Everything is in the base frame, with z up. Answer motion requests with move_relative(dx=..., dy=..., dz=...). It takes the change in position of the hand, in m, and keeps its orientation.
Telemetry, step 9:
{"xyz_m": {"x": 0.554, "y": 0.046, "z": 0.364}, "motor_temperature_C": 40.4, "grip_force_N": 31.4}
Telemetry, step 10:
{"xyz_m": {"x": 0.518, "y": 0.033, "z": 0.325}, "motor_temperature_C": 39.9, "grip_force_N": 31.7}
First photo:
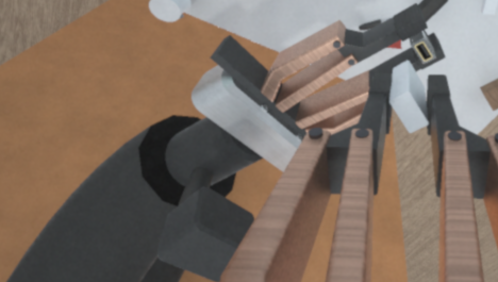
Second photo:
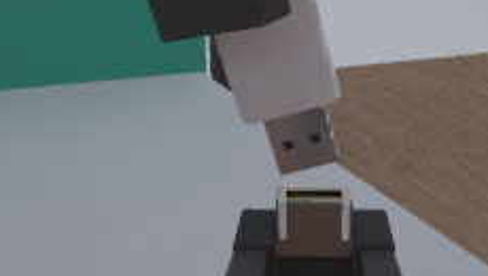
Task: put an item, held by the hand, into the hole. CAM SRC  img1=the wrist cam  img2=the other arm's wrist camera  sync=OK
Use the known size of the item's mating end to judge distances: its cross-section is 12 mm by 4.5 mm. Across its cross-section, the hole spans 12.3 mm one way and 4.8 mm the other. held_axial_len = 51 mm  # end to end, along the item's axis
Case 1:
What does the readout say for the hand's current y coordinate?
0.033
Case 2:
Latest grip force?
31.7 N
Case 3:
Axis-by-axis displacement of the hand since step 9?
{"x": -0.036, "y": -0.013, "z": -0.039}
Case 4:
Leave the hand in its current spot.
move_relative(dx=0.000, dy=0.000, dz=0.000)
